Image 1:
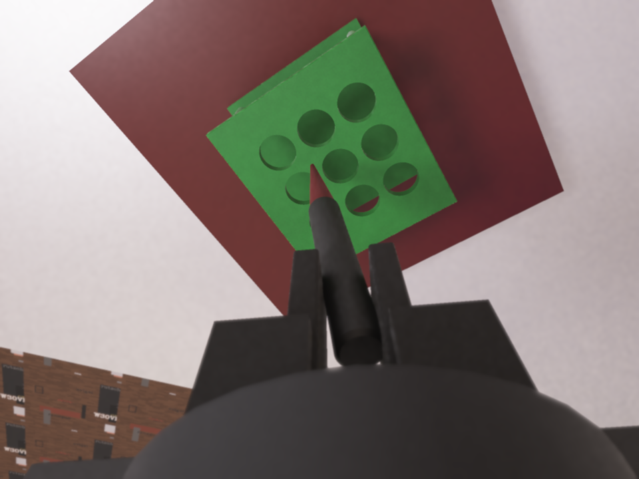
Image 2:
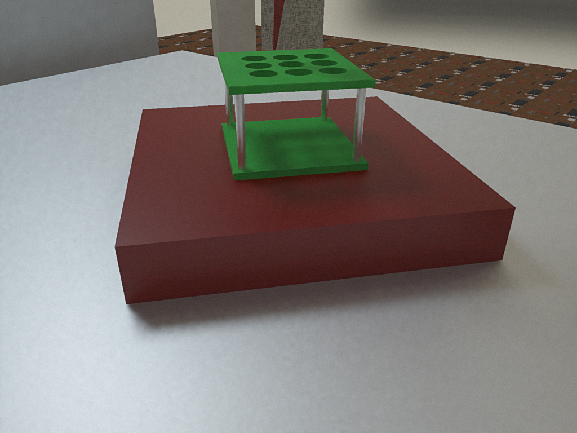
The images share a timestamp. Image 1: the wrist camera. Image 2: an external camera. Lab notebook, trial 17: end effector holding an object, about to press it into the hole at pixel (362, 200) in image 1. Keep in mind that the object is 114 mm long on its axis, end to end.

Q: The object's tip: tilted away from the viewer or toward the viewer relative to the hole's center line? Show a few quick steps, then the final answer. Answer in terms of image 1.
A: If it were straight, the object would be seen about 21° from end-on
It's seen about 18° from end-on
Its back end leans 21 - 18 = 3° toward the viewer, so its tip points away from the viewer
Answer: away

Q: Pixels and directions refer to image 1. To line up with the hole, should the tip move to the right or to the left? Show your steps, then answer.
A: Tip at (312, 165), hole at (362, 200)
Gap along the axis ≈ 6.9 mm
Pushed straight in, it lands at (312, 160)
Its miss has a component of 46.0 px to the left
Scale that way ≈ 2.26 px/mm
Offset = 46.0 / 2.26 = 20.4 mm
Answer: right

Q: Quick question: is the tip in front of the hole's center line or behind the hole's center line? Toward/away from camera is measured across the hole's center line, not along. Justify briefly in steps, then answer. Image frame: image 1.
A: Image 1: tip at (312, 165), hole at (362, 200)
Image 2: tip at (274, 49), hole at (298, 72)
Let g be the gap along the axis, d the offset away from image 1's camera, and s the offset to the right in image 1
s ≈ -20.3 mm
In image 1 it looks -18.5 mm out along the axis: 0.43 g + 0.89 d + 0.11 s = -18.5
In image 2 it looks 12.7 mm out along the axis: 0.97 g - 0.22 d - 0.06 s = 12.7
Solving: g = 6.9 mm, d = -21.6 mm
Answer: in front
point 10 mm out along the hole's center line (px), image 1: (364, 210)
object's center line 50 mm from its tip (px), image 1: (324, 213)
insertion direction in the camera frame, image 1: [0.00, -0.50, 0.86]
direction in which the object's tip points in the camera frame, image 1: [-0.09, -0.45, 0.89]
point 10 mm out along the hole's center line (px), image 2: (298, 53)
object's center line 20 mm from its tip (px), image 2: (278, 13)
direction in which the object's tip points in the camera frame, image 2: [-0.11, 0.88, 0.47]
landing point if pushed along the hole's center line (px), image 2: (274, 61)
